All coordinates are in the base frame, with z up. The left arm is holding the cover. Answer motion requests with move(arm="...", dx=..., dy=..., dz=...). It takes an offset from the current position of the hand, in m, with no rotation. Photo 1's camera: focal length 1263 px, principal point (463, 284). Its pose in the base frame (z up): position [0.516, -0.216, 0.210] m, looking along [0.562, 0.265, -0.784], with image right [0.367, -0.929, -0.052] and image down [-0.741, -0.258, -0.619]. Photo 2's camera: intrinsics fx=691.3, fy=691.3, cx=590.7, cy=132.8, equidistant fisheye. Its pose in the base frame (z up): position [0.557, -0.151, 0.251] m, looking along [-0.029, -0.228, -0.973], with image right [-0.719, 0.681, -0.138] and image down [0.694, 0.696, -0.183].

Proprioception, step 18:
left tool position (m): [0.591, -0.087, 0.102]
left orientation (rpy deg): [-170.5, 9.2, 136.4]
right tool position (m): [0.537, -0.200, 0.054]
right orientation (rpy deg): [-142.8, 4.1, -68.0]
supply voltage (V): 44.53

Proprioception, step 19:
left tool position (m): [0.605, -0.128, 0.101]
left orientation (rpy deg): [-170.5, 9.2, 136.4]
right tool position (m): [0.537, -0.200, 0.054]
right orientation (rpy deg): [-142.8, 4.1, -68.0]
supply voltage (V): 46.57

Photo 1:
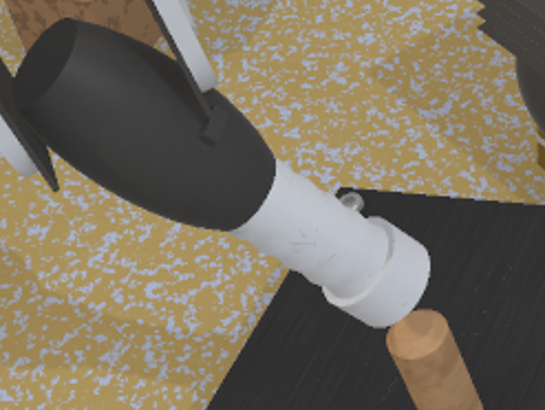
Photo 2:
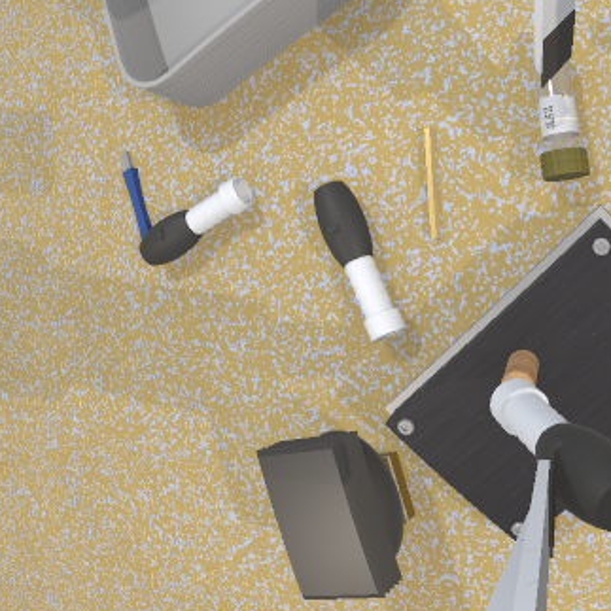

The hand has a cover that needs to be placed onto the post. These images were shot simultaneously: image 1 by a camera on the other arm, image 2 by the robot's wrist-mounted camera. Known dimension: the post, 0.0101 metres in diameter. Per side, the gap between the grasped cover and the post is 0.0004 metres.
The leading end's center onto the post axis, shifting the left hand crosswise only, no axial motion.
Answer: move(arm="left", dx=0.000, dy=0.000, dz=0.000)
